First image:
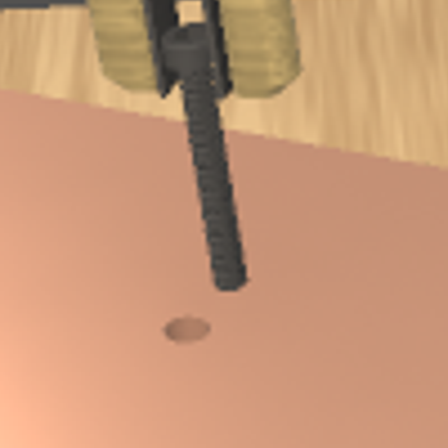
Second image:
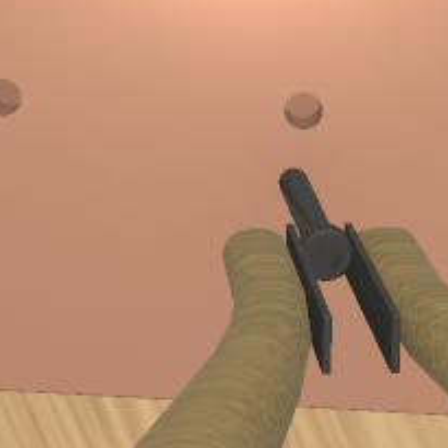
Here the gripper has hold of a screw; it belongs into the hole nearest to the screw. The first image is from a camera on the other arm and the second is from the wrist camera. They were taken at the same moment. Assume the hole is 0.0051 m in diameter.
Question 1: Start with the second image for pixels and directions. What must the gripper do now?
Tilt the screw's back end 6° to the left, pivoting on its leading end. Shift the screw 1.3 mm to the right and 9.6 mm toward the top of the picture. Then slide it straight in.
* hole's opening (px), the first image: [187, 329]
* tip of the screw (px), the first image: [231, 283]
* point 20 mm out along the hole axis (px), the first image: [175, 174]
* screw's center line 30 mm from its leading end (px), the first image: [190, 44]
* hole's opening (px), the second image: [303, 110]
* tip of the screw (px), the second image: [293, 181]
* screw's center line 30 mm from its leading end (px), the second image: [325, 253]
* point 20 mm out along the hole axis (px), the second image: [307, 148]
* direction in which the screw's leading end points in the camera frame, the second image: [-0.04, -0.18, 0.98]
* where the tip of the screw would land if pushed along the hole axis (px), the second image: [293, 180]
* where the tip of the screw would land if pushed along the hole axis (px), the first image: [231, 285]
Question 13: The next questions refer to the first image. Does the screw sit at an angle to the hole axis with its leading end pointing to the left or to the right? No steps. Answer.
right
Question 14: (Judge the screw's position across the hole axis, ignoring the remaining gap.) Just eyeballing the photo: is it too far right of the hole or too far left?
It's too far right.
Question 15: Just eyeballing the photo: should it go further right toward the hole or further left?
It should go further left.
